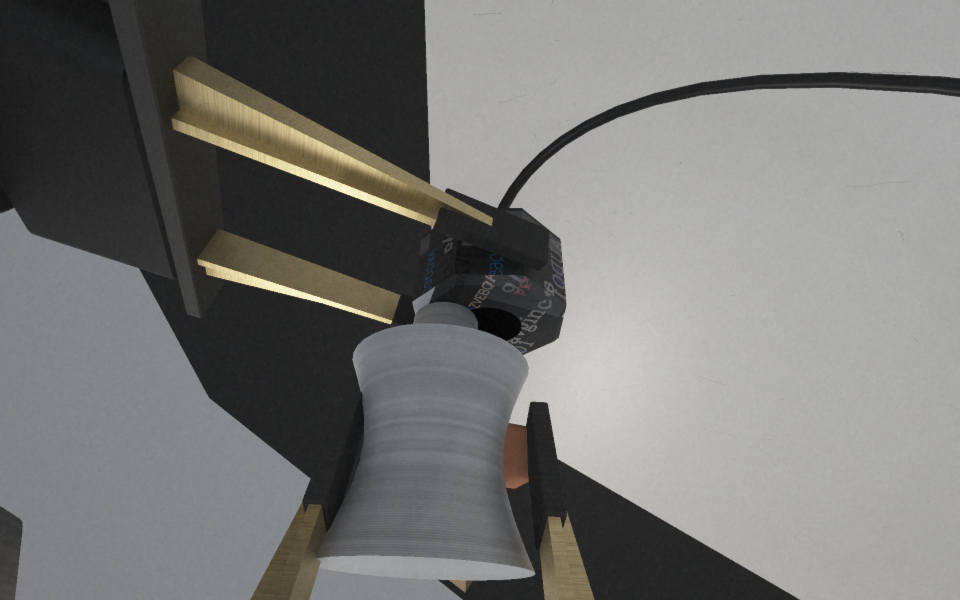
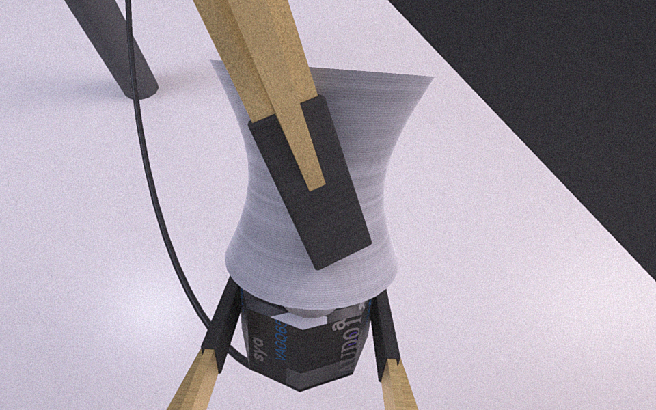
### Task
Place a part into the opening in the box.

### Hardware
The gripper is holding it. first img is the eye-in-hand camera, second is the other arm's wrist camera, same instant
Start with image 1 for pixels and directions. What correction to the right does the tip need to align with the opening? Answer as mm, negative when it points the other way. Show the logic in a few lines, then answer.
Tip at (446, 319), opening at (487, 326)
Gap along the axis ≈ 0.2 mm
Pushed straight in, it lands at (446, 318)
Its miss has a component of 42.1 px to the left
Scale that way ≈ 2.93 px/mm
Offset = 42.1 / 2.93 = 14.4 mm
Answer: 14.4
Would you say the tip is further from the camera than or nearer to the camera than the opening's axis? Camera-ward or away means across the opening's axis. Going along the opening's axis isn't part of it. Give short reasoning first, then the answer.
Image 1: tip at (446, 319), opening at (487, 326)
Image 2: tip at (310, 296), opening at (309, 271)
Let g be the gap along the axis, d the offset away from image 1's camera, and s the offset to the right in image 1
s ≈ -14.4 mm
In image 1 it looks -2.1 mm out along the axis: 0.84 g + 0.53 d + 0.03 s = -2.1
In image 2 it looks 1.0 mm across the axis (right is positive): 0.96 d - 0.29 s = 1.0
Solving: g = 0.1 mm, d = -3.3 mm
Answer: nearer
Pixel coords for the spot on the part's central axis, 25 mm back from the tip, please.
(439, 387)
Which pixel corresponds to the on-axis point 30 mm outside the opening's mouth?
(485, 409)
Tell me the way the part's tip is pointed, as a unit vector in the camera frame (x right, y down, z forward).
[0.03, -0.81, 0.58]
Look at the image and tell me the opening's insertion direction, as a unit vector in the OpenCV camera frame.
[0.03, -0.81, 0.58]
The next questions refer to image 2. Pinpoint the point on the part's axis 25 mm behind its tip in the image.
(314, 234)
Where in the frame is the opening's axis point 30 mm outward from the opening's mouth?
(312, 201)
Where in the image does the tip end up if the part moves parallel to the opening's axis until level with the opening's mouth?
(310, 297)
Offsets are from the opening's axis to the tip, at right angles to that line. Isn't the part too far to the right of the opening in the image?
Yes
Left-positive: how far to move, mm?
1.0 mm
